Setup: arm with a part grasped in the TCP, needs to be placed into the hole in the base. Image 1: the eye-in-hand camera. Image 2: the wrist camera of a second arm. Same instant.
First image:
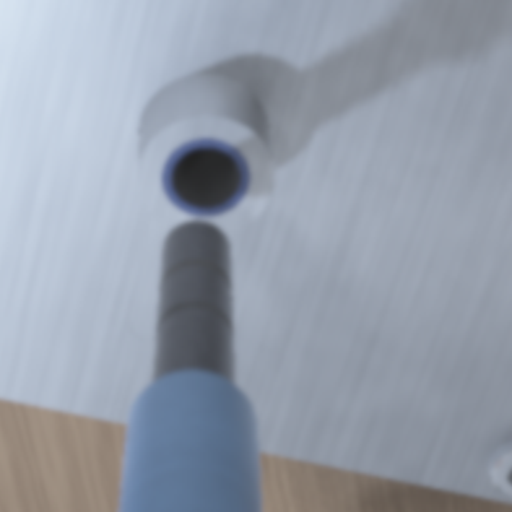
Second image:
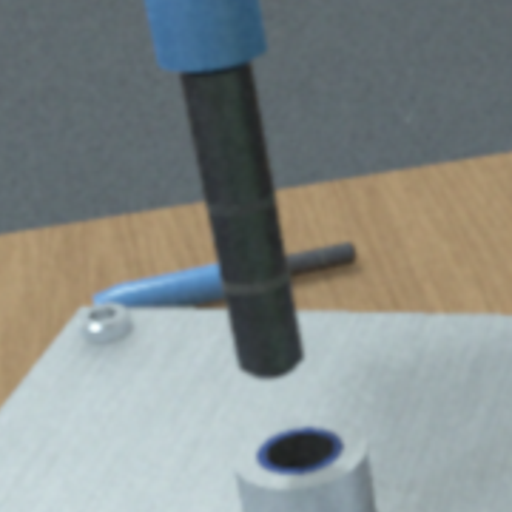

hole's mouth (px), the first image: (206, 177)
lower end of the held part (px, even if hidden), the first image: (196, 247)
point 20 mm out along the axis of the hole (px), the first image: (212, 289)
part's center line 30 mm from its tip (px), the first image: (192, 428)
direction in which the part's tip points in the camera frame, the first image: [0.04, -0.32, 0.95]
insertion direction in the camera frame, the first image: [0.01, -0.40, 0.91]
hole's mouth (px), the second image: (300, 450)
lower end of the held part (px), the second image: (273, 369)
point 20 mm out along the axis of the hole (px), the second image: (270, 269)
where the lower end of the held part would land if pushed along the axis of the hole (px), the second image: (288, 460)
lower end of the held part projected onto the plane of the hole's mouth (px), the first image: (194, 192)

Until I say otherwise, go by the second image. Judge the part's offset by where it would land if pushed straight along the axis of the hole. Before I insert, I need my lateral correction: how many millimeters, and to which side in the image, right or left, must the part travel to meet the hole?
1.3 mm, right

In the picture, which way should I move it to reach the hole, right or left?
right

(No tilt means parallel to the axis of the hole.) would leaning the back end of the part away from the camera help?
no

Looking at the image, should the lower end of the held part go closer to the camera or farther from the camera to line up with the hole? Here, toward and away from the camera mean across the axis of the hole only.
farther
